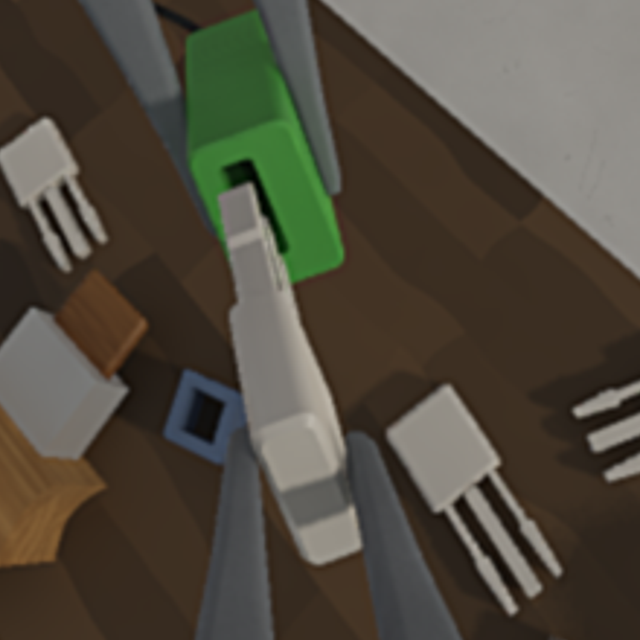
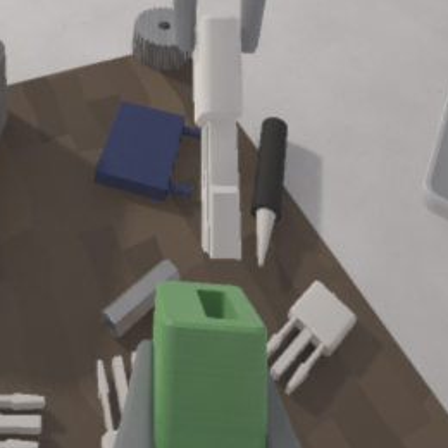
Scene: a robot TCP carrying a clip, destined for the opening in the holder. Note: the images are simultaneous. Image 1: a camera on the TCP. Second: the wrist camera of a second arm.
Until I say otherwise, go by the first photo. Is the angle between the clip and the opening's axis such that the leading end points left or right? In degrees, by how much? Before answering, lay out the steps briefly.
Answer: Leading end at (251, 229)
30 mm back along its center line: (284, 374)
If it were straight, that would be at (266, 358)
The difference has a component of 16.5 px right
At about 7.05 px/mm, that's 16.5 / 7.05 = 2.3 mm
Its back end leans asin(2.3 / 30) = 4° that way, so its leading end points left
=> Left, 4°
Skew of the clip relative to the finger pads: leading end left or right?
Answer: Left
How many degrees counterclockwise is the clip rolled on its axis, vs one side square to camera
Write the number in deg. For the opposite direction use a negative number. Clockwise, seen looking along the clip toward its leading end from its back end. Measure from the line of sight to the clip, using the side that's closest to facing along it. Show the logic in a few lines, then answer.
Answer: Across its leading end, its midline runs from (234, 235) to (267, 223)
Square to the camera, that would run from (234, 233) to (268, 225)
So it's rolled about 9° counterclockwise
=> 9
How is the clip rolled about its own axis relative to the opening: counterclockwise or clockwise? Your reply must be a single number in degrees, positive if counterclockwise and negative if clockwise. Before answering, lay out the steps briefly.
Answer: Across its leading end, its midline runs from (234, 235) to (267, 223)
Matched to the opening, that would run from (235, 235) to (267, 222)
So it's rolled about 1° clockwise
=> -1
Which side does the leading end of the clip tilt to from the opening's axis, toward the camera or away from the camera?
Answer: Toward
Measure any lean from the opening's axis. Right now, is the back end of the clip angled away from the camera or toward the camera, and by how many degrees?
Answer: Away from the camera, 6 degrees
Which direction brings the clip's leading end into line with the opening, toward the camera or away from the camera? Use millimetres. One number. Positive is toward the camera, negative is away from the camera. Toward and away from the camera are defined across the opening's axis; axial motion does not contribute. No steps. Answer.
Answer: -2.8
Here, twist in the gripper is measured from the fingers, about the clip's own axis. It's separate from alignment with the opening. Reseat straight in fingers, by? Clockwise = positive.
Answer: +23°
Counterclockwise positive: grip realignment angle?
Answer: -23°
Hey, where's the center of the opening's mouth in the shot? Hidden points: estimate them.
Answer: (254, 210)
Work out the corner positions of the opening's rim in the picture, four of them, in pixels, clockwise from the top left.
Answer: (216, 168), (251, 155), (291, 251), (257, 263)
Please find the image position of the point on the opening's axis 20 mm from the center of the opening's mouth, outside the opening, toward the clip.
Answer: (263, 283)
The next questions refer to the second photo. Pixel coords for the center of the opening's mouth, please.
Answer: (216, 303)
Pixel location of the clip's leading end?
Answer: (221, 254)
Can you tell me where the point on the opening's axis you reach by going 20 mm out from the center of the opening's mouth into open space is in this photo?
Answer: (220, 199)
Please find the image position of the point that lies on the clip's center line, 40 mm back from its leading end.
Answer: (216, 61)
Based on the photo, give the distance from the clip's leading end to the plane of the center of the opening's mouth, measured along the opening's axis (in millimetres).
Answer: 9.7 mm
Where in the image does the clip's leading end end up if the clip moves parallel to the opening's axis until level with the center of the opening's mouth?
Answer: (219, 308)
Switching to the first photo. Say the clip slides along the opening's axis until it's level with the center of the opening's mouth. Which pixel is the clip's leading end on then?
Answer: (247, 196)
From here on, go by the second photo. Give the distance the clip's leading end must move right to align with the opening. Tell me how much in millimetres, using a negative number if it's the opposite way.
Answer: -0.6
